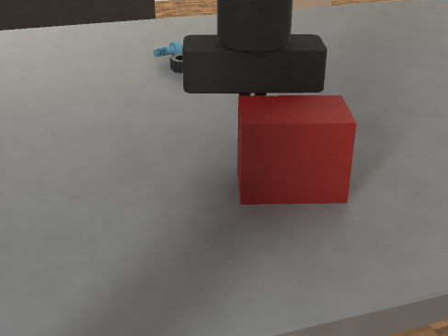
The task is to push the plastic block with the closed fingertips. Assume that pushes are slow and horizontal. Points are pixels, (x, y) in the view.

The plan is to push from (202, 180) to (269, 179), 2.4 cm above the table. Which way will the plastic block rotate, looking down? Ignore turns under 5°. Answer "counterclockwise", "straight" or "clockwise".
counterclockwise
